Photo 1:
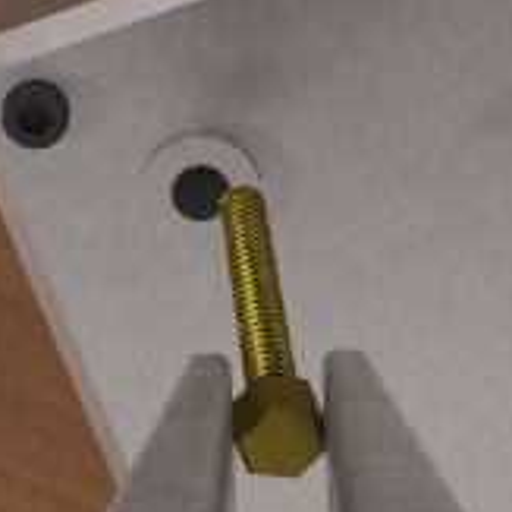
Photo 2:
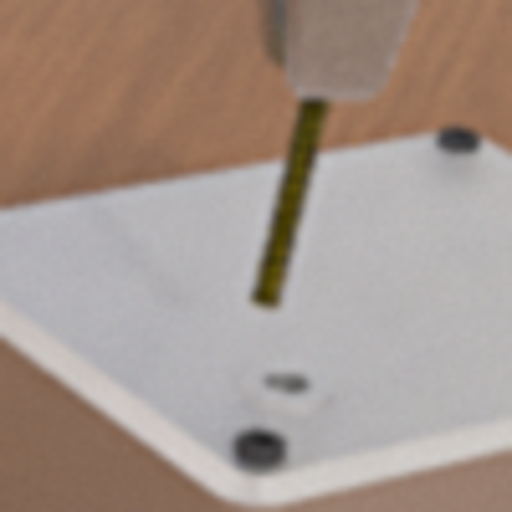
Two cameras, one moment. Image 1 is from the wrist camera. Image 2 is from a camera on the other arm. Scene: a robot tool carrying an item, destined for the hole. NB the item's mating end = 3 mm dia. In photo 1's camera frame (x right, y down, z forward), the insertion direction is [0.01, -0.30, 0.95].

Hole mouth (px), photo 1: [200, 193]
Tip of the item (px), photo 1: [242, 203]
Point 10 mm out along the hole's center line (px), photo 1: [200, 255]
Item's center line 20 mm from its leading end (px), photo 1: [274, 399]
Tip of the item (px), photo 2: [264, 304]
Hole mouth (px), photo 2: [287, 382]
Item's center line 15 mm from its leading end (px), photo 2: [304, 144]
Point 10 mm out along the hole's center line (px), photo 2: [298, 279]
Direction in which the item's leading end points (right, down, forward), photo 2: [-0.24, 0.94, 0.25]
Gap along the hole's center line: 6 mm
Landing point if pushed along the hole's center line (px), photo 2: [257, 370]
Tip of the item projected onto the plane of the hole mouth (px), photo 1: [240, 165]

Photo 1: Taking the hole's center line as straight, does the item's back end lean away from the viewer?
Yes

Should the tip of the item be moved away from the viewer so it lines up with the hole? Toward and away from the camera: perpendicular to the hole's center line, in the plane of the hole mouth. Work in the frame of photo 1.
Yes

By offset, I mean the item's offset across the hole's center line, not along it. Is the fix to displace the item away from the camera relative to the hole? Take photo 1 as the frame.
Yes

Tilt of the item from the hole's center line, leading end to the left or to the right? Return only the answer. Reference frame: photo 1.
Left

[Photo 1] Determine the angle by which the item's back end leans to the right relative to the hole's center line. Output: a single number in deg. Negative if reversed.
4

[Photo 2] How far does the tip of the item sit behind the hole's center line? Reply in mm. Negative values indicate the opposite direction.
2

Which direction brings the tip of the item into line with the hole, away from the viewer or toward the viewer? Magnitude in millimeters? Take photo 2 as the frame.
Toward, 2 mm
